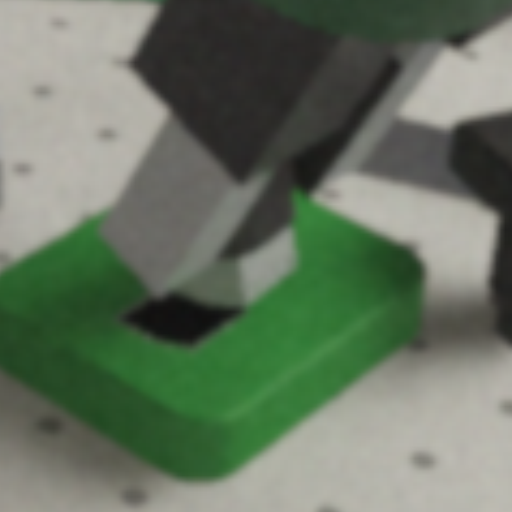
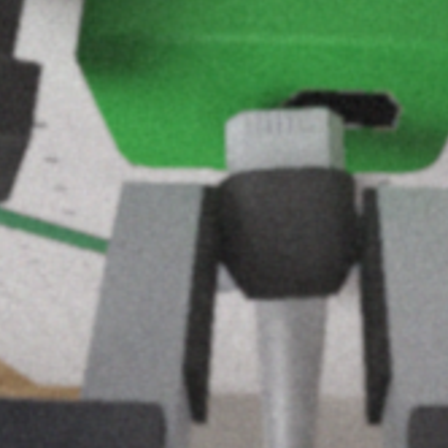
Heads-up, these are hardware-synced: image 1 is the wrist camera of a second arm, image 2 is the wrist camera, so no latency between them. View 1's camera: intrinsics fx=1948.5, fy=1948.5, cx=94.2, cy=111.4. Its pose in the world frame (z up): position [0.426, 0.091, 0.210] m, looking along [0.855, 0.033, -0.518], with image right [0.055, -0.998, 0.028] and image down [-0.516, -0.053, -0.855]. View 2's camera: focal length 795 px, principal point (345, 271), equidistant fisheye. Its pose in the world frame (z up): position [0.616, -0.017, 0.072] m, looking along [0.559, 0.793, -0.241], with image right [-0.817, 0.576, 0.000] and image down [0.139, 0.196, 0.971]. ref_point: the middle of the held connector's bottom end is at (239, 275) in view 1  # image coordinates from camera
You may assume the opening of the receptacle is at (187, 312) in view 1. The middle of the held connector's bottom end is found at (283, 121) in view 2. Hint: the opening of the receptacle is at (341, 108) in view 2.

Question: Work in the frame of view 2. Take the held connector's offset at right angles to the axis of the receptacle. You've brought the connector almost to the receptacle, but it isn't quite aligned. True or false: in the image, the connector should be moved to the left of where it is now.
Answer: False
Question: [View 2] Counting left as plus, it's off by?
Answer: 9.7 mm
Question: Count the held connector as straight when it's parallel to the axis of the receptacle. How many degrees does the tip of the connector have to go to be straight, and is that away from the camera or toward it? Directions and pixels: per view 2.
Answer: 9°, away from the camera
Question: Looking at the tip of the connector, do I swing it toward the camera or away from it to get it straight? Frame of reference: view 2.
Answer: Away
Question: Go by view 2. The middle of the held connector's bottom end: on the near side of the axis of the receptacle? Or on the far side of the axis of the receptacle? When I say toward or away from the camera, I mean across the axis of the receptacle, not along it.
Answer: Near side
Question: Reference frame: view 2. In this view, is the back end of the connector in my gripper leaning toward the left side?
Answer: No
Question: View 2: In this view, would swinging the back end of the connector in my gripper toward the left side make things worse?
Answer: No
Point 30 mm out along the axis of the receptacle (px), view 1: (197, 161)
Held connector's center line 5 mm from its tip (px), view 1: (236, 250)
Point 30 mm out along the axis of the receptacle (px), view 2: (341, 279)
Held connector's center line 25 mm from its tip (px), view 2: (291, 272)
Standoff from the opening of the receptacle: 4.0 mm
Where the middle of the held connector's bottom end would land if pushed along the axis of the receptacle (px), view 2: (284, 99)
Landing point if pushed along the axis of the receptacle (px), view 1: (237, 294)
